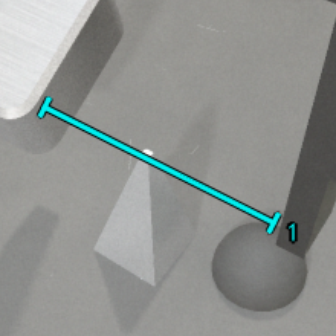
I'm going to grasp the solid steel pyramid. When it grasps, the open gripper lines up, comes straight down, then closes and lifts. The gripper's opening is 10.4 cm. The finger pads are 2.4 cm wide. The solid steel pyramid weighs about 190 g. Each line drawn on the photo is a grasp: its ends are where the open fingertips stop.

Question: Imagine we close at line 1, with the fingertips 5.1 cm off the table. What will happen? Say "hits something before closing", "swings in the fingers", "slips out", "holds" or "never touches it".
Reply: holds
